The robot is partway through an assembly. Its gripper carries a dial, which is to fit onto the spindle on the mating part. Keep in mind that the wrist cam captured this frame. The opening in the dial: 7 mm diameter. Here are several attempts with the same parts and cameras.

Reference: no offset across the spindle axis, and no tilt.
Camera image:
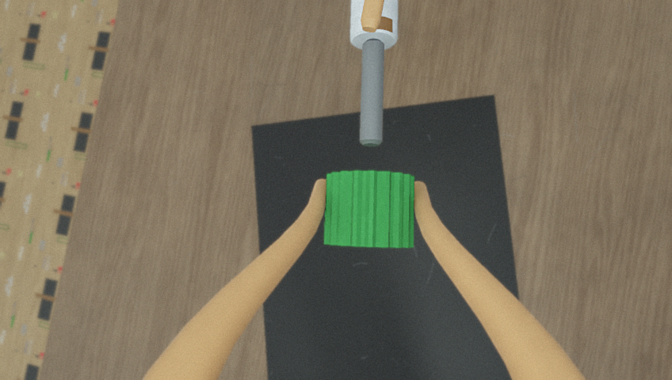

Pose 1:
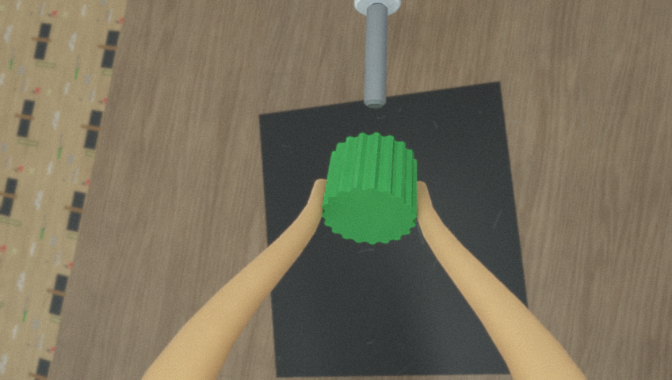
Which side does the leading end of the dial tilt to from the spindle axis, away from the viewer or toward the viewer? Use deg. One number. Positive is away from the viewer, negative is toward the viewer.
34

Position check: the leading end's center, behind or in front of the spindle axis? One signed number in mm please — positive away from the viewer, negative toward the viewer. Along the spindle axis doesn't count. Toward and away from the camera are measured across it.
0

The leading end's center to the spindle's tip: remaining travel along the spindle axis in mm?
18 mm

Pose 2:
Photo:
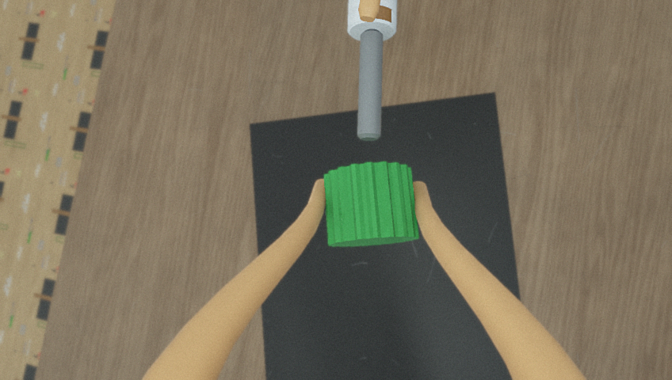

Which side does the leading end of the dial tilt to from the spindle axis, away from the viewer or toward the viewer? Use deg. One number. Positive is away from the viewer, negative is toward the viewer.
6

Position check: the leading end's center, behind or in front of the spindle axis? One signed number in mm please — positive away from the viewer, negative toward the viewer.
5

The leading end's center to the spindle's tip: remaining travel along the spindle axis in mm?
9 mm

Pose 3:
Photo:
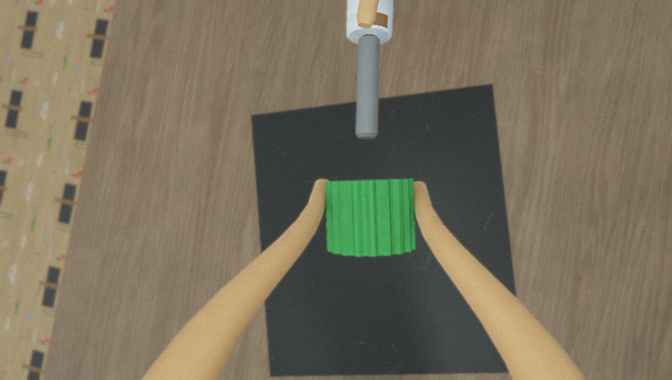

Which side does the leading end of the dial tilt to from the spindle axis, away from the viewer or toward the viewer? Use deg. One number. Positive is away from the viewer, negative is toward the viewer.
-6

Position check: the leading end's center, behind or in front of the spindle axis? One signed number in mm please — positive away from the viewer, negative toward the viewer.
-5

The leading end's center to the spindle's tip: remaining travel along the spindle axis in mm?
13 mm

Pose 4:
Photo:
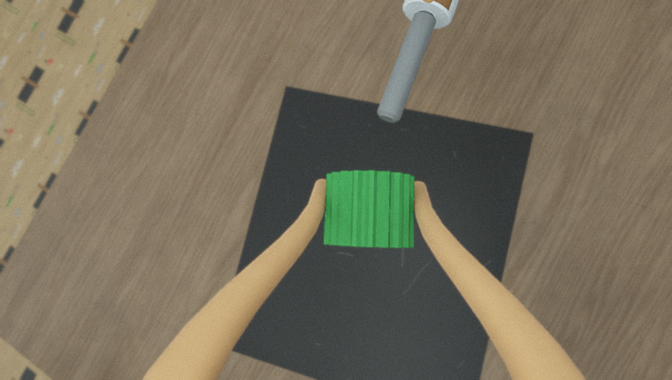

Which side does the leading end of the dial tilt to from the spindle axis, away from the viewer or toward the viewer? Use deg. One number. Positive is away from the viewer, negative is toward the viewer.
1

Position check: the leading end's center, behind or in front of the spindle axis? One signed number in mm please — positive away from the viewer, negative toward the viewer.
9

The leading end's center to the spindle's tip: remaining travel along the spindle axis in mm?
16 mm

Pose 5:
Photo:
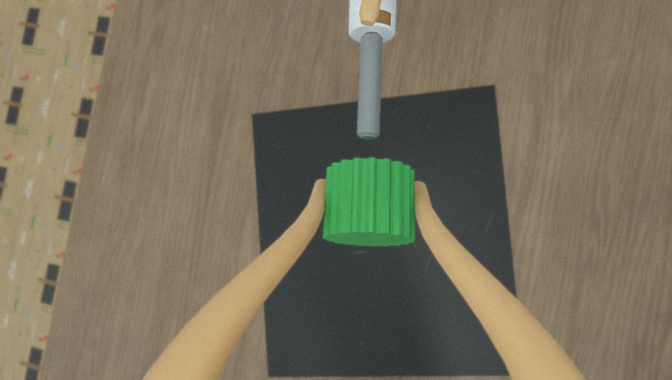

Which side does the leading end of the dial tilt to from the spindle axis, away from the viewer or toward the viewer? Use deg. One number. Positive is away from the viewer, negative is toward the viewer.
12

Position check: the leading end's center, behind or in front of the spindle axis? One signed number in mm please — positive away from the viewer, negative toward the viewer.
-1

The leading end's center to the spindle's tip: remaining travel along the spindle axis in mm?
11 mm
